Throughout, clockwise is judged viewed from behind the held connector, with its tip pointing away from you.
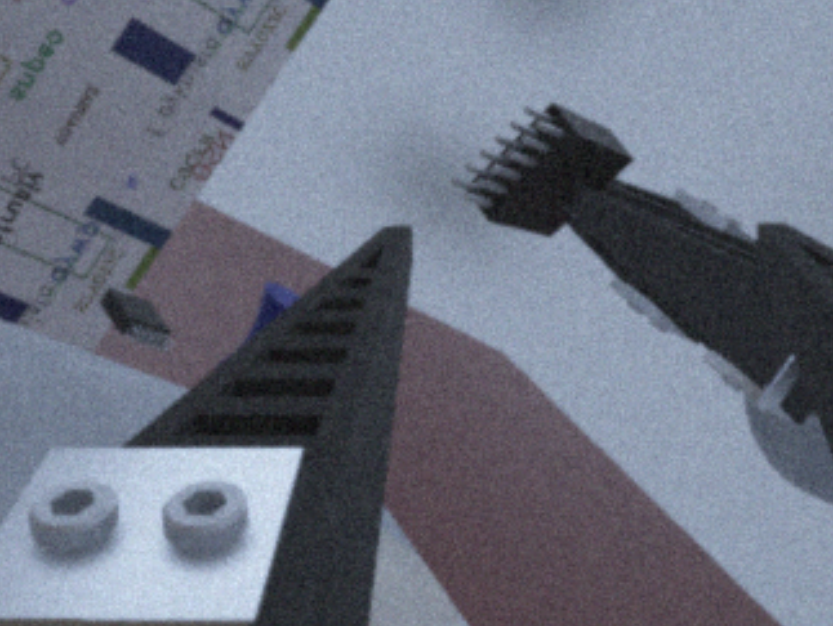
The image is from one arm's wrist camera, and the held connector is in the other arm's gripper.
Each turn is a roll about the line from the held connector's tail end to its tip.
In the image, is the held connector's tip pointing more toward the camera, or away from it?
toward

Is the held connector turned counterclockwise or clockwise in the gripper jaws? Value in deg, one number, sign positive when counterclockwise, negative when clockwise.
17

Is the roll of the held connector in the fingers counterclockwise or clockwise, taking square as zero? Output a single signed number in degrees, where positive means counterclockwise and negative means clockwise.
17
